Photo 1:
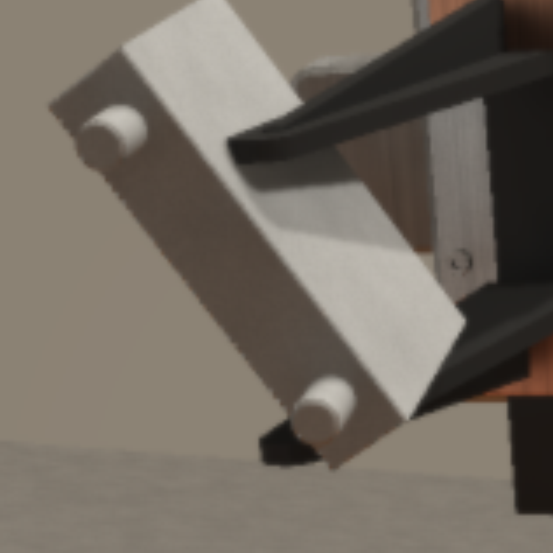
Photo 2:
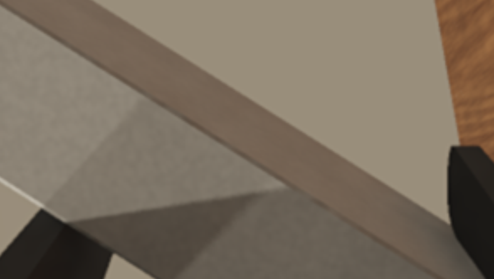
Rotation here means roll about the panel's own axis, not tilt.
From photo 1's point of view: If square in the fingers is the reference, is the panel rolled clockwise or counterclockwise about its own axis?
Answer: Counterclockwise
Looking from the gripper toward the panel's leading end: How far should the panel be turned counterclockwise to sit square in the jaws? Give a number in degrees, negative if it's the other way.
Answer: +32
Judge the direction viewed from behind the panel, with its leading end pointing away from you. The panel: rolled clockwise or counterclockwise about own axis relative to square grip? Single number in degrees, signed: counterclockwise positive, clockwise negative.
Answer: -32
